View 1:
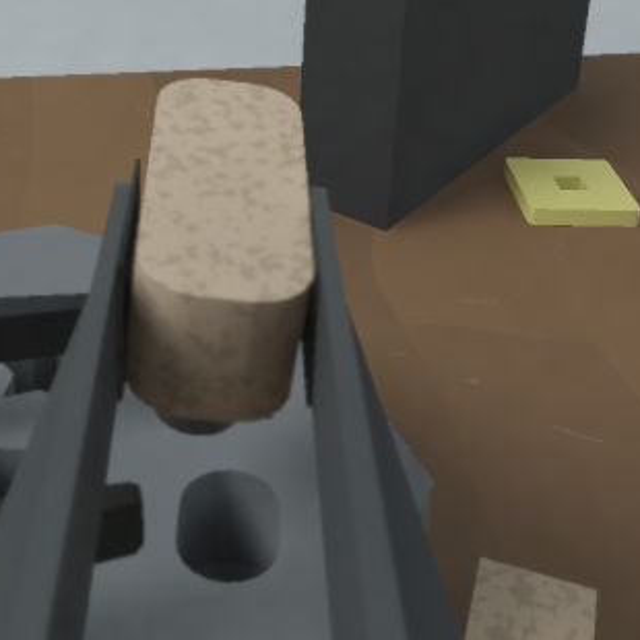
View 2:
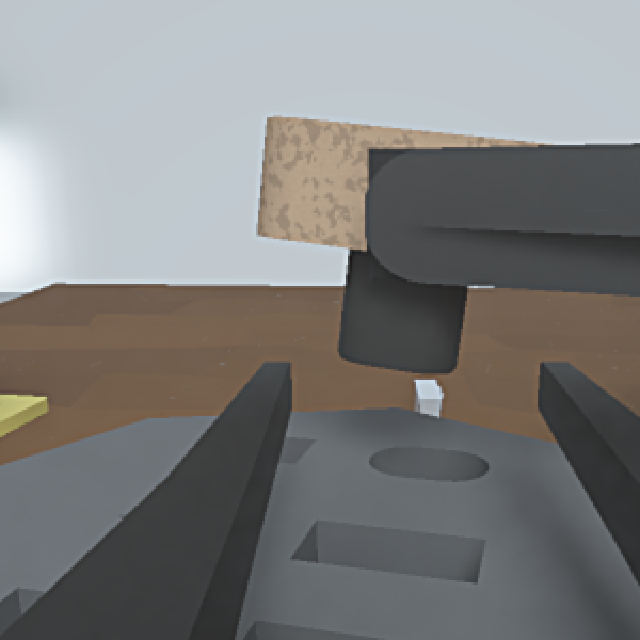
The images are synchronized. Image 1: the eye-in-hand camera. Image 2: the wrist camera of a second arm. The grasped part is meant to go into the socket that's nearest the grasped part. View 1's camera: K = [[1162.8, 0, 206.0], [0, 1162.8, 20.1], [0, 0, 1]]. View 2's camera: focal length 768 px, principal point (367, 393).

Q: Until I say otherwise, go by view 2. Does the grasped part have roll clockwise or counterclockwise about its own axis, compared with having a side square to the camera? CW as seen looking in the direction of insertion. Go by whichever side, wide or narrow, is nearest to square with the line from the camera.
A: clockwise

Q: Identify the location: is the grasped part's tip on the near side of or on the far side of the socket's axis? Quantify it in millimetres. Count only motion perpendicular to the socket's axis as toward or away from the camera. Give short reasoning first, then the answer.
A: View 2: lower end at (396, 363), socket at (428, 463)
View 1: lower end at (197, 385), socket at (228, 523)
Let g be the gap along the axis, d the offset away from view 2's camera, and s the offset to the right in view 2
s ≈ -7.1 mm
In view 2 it looks 19.3 mm out along the axis: 0.93 g + 0.38 d + 0.01 s = 19.3
In view 1 it looks -6.0 mm across the axis (right is positive): 0.99 d + 0.16 s = -6.0
Solving: g = 22.8 mm, d = -4.9 mm
So: 4.9 mm to the near side

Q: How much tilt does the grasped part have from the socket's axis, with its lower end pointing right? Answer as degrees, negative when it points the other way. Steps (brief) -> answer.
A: Lower end at (396, 363)
30 mm back along its center line: (416, 206)
If it were straight, that would be at (398, 205)
The difference has a component of 17.9 px right
At about 5.39 px/mm, that's 17.9 / 5.39 = 3.3 mm
Its tail end leans asin(3.3 / 30) = 6° that way, so its lower end points left
So: -6

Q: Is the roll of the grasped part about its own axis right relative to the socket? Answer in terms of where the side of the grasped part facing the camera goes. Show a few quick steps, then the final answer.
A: Across its lower end, its midline runs from (341, 354) to (452, 371)
Matched to the socket, that would run from (342, 354) to (451, 372)
So it's rolled about 2° right
So: yes

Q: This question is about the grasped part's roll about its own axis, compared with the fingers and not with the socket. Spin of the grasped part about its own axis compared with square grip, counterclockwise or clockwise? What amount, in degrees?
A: 0 deg

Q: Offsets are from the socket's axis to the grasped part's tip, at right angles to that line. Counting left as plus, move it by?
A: -7.1 mm

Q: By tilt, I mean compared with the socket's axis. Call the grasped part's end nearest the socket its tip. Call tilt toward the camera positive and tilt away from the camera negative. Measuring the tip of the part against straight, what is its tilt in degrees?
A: +5°

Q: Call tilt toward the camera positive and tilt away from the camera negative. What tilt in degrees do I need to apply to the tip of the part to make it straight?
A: -5°
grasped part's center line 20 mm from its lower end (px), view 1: (211, 290)
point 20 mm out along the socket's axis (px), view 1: (232, 425)
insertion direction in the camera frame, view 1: [-0.02, 0.94, 0.34]
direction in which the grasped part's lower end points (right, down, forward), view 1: [-0.11, 0.89, 0.44]
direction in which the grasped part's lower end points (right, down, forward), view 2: [-0.12, 0.97, 0.22]
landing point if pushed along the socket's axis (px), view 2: (394, 471)
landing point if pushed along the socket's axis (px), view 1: (195, 494)

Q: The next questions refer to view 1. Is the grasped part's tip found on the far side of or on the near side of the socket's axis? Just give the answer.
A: far side

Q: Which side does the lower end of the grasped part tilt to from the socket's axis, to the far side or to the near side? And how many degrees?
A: 6 deg to the far side

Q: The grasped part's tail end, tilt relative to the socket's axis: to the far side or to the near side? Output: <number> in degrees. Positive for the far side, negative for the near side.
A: -6
